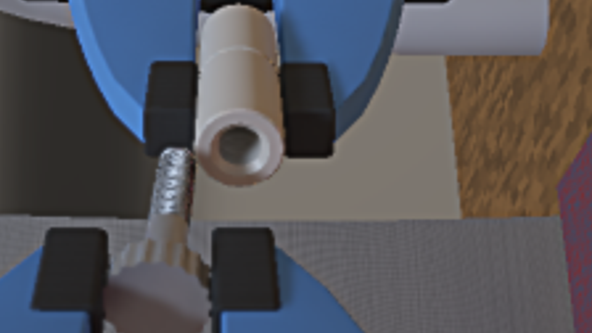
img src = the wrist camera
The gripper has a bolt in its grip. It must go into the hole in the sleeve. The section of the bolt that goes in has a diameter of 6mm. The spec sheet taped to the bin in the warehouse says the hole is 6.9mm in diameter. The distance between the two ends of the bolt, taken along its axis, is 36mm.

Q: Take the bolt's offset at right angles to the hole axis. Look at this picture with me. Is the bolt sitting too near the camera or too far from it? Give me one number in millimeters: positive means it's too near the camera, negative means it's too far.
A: -2.0 mm
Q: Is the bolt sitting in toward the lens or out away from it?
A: out
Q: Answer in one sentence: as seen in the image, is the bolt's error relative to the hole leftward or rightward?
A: Its error is leftward.
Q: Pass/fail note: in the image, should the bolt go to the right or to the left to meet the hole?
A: To the right
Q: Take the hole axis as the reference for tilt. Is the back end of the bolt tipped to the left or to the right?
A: left
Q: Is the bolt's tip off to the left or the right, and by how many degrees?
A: The right, 2°
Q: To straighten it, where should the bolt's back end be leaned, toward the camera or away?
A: It should be leaned toward the camera.
